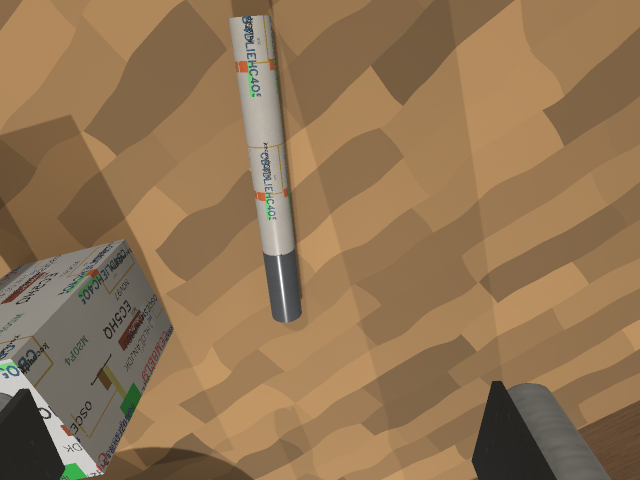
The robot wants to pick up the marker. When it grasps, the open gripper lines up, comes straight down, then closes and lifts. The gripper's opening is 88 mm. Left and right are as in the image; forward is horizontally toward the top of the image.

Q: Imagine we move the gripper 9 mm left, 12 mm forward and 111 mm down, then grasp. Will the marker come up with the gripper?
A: No
